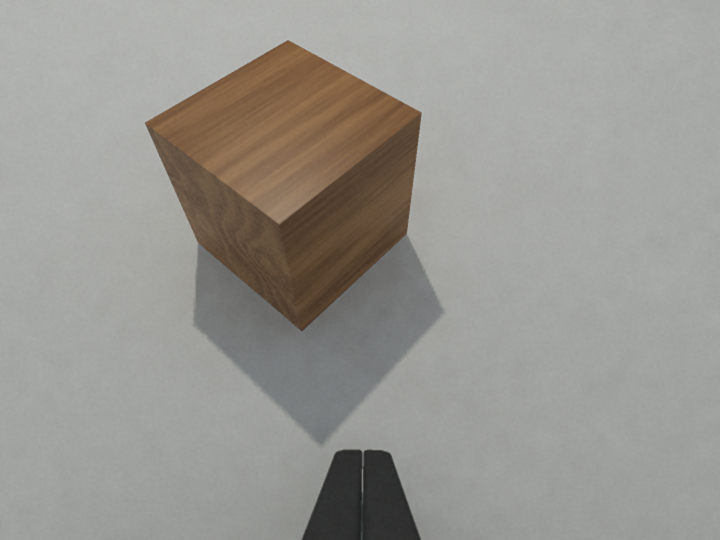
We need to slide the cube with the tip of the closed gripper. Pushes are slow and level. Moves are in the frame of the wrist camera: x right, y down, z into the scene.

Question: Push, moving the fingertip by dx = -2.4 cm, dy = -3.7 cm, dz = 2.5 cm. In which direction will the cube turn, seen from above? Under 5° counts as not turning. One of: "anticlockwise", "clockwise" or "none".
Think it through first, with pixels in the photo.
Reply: The push goes from (362, 460) to (267, 278).
In the photo, it goes mostly up.
The center of mass is at (295, 186). Projected to the push's height, it's at (300, 222).
The push's line passes left of the center of mass.
Pushing up, left of the center of mass, turns it clockwise.
Answer: clockwise
